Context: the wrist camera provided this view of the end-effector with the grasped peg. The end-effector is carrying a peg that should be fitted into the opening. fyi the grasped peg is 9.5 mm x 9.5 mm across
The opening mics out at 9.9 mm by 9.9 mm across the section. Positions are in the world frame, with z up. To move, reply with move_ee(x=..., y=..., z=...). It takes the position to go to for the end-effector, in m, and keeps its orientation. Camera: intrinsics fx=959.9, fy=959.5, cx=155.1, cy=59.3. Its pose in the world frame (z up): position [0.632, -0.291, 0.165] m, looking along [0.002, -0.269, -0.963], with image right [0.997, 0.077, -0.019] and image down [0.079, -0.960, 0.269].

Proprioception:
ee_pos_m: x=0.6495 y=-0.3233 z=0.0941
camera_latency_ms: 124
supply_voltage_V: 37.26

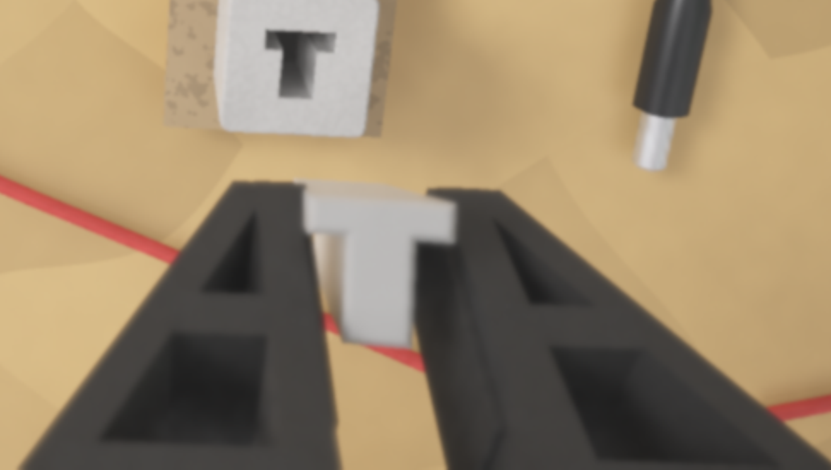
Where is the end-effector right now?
x=0.6495 y=-0.3233 z=0.0941

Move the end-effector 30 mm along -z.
move_ee(x=0.6495, y=-0.3233, z=0.0641)
